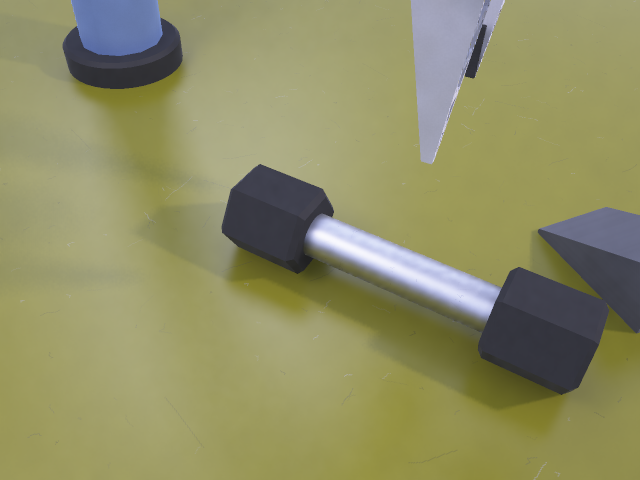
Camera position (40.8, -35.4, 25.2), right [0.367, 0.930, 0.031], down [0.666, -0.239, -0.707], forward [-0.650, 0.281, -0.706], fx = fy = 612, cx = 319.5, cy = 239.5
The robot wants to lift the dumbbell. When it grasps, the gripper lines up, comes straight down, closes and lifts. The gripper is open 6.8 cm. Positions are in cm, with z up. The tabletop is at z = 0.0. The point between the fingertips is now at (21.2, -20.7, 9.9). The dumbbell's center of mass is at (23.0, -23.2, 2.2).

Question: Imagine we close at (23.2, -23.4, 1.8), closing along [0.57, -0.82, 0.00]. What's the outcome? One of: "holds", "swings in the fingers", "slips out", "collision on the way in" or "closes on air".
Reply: holds
